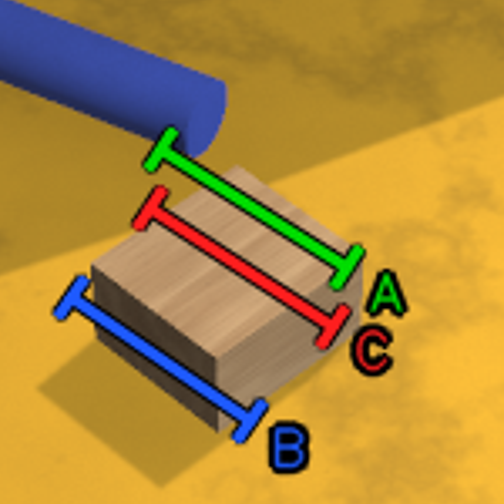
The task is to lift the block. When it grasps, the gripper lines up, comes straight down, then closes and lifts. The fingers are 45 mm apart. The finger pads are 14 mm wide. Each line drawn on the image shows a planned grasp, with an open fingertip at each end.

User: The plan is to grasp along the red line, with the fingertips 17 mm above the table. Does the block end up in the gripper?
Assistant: Yes
